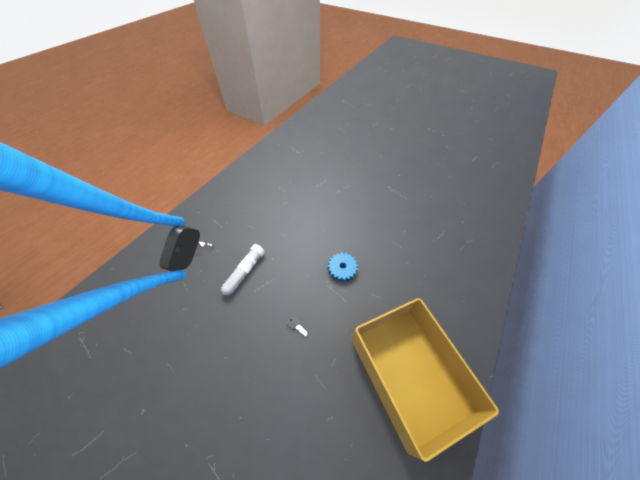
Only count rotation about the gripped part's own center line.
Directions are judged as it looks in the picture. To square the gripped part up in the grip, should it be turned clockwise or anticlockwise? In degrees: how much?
19 deg anticlockwise
